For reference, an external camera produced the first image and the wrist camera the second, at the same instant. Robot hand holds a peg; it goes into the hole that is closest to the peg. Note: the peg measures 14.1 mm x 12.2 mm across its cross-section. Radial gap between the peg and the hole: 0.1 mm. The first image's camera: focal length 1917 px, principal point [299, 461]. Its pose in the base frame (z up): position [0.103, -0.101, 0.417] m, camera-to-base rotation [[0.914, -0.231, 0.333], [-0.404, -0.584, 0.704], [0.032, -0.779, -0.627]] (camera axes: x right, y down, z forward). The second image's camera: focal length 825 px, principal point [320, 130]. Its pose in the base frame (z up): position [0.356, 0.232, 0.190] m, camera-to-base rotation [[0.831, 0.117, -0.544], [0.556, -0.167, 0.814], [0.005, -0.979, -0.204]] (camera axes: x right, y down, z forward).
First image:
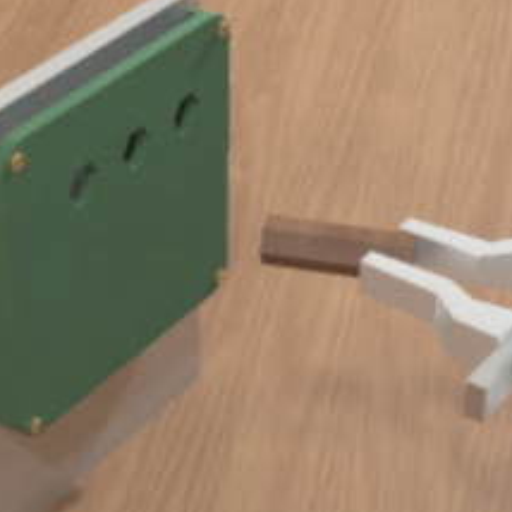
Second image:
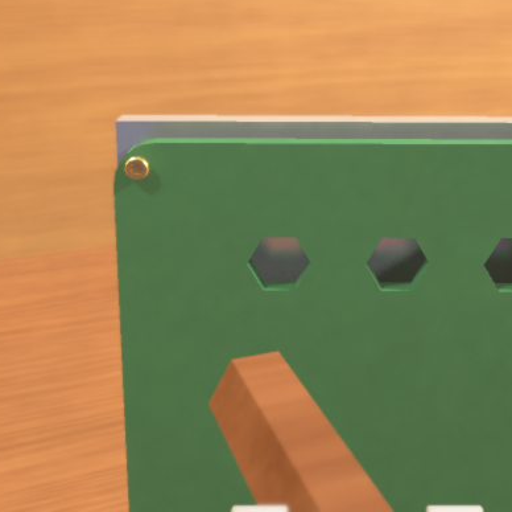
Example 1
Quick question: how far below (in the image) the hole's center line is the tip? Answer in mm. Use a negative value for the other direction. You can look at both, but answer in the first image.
-3
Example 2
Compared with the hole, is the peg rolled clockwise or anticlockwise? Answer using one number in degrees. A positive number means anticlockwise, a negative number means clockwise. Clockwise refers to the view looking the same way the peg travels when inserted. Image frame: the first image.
0
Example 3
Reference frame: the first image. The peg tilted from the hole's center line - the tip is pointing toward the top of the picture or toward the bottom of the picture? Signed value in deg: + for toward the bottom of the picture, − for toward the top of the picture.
12
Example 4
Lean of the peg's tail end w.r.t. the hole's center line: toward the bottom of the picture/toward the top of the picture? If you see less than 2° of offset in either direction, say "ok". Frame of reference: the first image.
Up
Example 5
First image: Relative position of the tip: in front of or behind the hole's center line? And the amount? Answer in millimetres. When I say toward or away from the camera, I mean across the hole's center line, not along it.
3 mm in front
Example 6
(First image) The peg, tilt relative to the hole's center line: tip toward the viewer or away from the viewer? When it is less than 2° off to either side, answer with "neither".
Toward
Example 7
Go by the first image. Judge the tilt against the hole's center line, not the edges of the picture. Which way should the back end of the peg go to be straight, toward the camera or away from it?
Toward the camera, by 18°.
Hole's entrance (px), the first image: [84, 184]
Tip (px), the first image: [264, 239]
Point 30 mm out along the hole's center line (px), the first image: [167, 215]
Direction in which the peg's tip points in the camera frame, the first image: [-0.98, -0.15, 0.12]
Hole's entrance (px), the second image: [279, 264]
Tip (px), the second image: [255, 394]
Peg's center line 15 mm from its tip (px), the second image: [289, 450]
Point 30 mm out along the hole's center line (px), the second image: [271, 322]
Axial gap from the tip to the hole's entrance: 64 mm
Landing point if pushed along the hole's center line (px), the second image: [277, 245]
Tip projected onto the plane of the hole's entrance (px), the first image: [83, 172]
